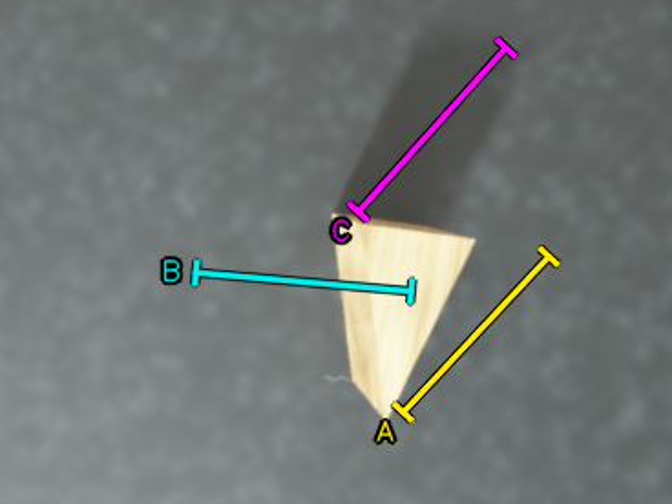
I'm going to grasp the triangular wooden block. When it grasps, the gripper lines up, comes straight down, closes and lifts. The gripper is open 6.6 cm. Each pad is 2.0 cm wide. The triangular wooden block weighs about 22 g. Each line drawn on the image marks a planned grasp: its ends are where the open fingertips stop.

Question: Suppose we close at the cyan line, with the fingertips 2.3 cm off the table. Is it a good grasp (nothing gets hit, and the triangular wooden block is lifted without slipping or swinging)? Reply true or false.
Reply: false
